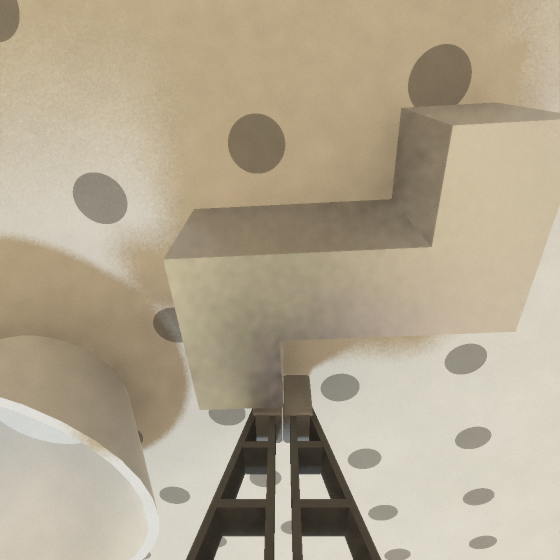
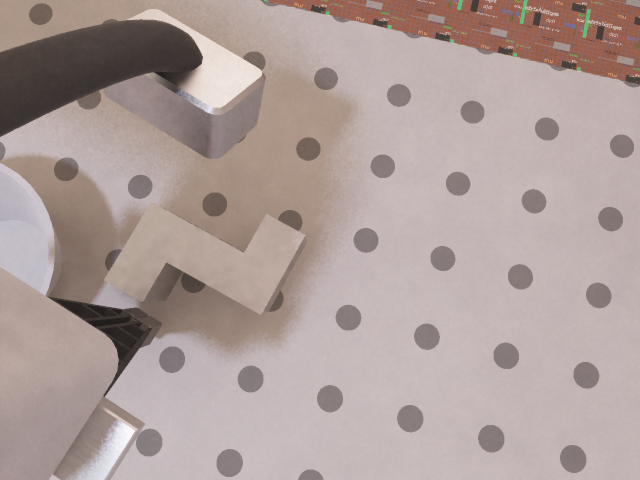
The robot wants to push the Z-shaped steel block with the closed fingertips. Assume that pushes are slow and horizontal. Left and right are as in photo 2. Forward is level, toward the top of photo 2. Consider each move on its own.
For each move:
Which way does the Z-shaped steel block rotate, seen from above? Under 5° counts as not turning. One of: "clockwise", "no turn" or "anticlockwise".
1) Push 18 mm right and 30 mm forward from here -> clockwise
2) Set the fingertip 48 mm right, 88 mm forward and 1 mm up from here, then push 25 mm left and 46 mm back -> anticlockwise
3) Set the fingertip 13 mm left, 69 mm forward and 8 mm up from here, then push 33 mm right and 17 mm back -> no turn
